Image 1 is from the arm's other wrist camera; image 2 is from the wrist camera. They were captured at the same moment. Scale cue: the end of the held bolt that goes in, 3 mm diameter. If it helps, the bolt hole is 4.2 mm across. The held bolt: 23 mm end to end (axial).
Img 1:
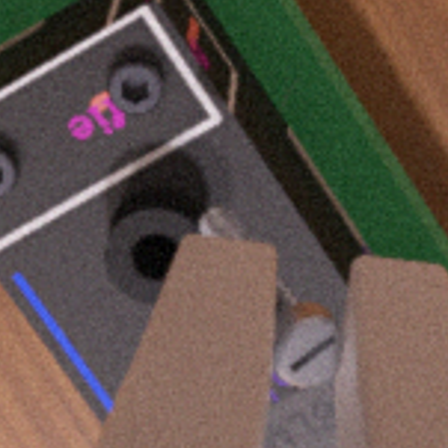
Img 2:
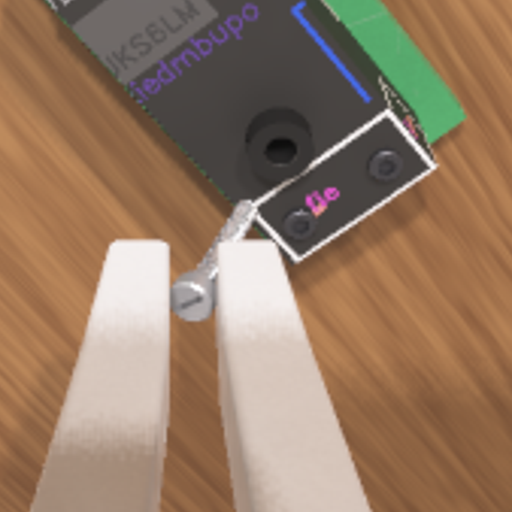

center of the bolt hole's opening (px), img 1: [156, 257]
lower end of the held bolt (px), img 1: [215, 222]
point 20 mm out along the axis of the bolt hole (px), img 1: [137, 369]
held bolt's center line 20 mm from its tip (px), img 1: [299, 335]
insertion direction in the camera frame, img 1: [0.00, -0.29, 0.96]
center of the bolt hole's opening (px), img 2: [281, 152]
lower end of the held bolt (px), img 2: [247, 209]
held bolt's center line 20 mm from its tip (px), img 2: [196, 291]
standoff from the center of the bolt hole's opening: 4.7 mm
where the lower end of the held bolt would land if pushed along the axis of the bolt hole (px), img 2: [246, 191]
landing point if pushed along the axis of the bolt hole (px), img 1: [218, 199]
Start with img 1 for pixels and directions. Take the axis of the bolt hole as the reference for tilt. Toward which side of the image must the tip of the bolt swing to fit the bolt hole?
Right
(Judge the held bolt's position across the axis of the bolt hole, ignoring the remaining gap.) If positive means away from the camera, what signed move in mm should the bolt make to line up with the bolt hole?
+6.1 mm
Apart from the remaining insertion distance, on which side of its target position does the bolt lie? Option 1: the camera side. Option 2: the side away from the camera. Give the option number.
1
